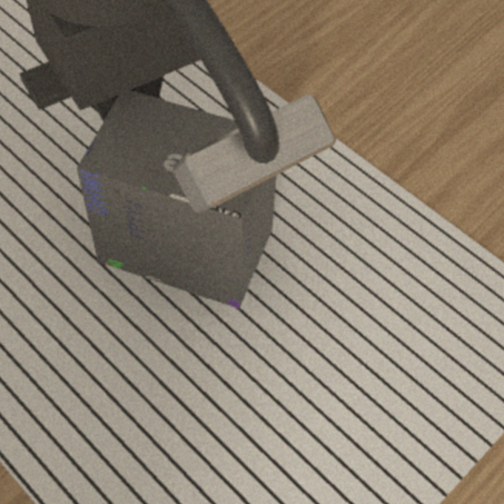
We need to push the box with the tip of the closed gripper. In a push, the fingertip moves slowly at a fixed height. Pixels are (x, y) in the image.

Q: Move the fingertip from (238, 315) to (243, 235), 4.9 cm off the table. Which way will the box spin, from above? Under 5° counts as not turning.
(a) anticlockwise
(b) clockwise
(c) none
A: a

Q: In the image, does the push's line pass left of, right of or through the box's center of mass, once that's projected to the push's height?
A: Right of it

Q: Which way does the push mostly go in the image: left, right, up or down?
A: up
